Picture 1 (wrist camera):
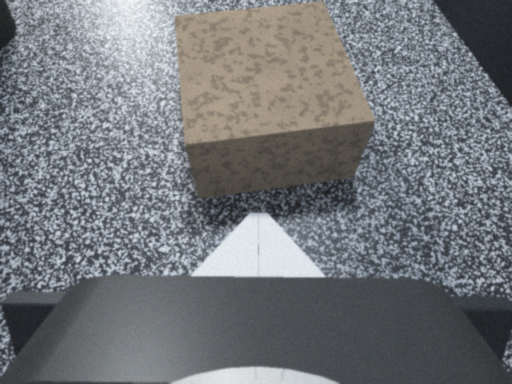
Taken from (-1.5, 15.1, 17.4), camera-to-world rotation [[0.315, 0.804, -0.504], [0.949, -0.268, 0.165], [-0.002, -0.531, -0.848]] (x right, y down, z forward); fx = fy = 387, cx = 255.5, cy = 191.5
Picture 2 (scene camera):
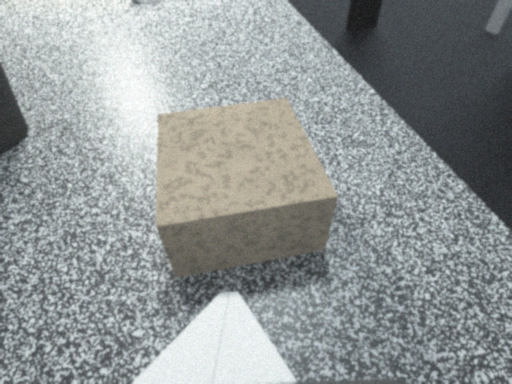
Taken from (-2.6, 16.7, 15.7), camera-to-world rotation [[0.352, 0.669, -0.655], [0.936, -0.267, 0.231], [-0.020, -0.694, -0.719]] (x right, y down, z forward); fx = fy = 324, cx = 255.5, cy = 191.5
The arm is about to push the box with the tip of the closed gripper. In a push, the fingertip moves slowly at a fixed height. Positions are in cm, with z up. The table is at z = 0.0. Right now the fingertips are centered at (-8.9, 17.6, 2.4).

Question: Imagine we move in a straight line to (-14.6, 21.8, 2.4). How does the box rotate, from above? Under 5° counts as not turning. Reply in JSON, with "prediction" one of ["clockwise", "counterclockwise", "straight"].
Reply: {"prediction": "counterclockwise"}
